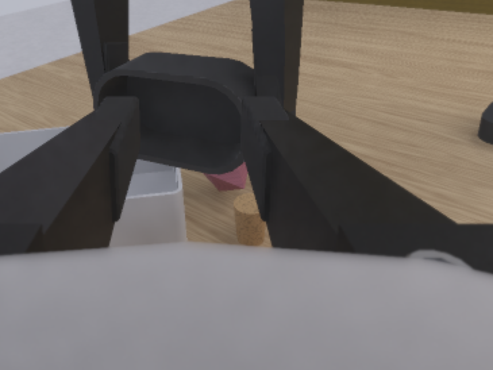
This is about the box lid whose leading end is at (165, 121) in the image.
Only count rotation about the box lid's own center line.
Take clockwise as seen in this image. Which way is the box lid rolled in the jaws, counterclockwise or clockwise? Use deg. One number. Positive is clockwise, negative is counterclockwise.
10
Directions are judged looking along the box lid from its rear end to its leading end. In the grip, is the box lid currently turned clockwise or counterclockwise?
Counterclockwise
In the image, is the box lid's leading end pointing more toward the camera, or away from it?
Toward
